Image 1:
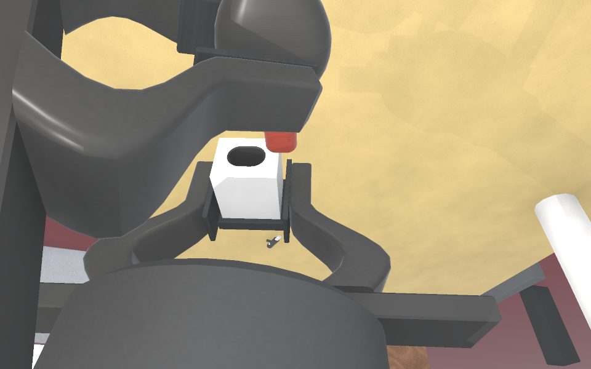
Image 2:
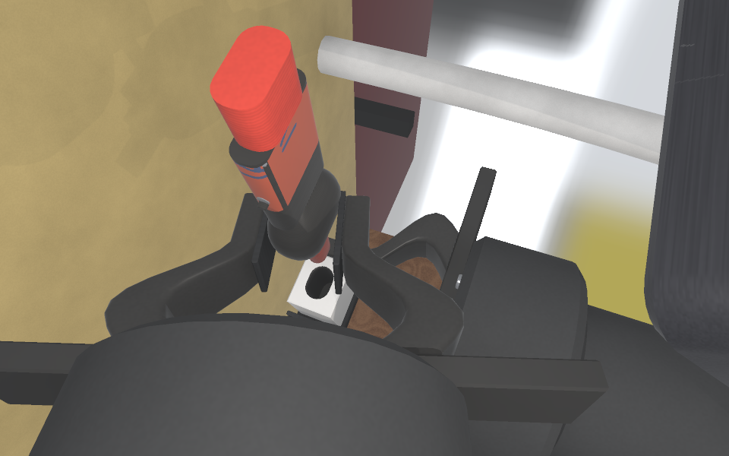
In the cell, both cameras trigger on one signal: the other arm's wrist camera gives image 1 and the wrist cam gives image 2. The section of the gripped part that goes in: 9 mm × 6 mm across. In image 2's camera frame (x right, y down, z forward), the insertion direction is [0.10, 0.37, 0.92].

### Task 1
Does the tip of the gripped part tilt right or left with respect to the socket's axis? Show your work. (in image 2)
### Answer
Tip at x=319, y=250
50 mm back along its center line: x=295, y=185
If it were straight, that would be at x=277, y=179
The difference has a component of 18.4 px right
At about 4.36 px/mm, that's 18.4 / 4.36 = 4.2 mm
Its back end leans asin(4.2 / 50) = 5° that way, so its tip points left
Answer: Left
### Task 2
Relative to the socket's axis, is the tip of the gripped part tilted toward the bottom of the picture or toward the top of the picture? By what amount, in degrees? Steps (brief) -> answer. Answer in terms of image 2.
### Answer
Tip at x=319, y=250
50 mm back along its center line: x=295, y=185
If it were straight, that would be at x=277, y=179
The difference has a component of 6.3 px toward the bottom of the picture
At about 3.98 px/mm, that's 6.3 / 3.98 = 1.6 mm
Its back end leans asin(1.6 / 50) = 2° that way, so its tip points toward the top of the picture
Answer: Up, 2 degrees
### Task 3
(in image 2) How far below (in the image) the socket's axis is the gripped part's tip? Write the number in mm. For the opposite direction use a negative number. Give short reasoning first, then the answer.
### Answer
Tip at x=319, y=250, socket at x=319, y=282
Gap along the axis ≈ 0.4 mm
Pushed straight in, it lands at x=319, y=251
Its miss has a component of 31.4 px toward the top of the picture
Scale that way ≈ 2.94 px/mm
Offset = 31.4 / 2.94 = 10.7 mm
Answer: -10.7
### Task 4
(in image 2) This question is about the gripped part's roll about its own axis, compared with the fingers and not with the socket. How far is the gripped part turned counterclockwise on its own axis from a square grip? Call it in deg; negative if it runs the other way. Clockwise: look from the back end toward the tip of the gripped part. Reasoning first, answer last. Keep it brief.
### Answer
Across its tip, its midline runs from x=311, y=247 to x=327, y=253
Square in the fingers, that would run from x=311, y=250 to x=328, y=251
So it's rolled about 19° clockwise
Answer: -19
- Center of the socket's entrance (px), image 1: x=246, y=155
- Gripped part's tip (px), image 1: x=281, y=145
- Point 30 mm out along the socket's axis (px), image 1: x=229, y=61
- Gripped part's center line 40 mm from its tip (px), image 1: x=271, y=14
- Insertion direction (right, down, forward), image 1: [0.02, 0.63, 0.78]
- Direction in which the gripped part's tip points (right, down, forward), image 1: [0.02, 0.56, 0.83]
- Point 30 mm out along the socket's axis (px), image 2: x=297, y=253
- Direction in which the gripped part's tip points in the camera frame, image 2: [0.01, 0.34, 0.94]
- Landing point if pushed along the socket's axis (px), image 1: x=281, y=146
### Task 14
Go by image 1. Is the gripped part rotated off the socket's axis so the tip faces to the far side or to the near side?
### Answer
Far side
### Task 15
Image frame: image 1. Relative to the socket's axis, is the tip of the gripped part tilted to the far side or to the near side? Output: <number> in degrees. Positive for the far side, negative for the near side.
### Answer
5
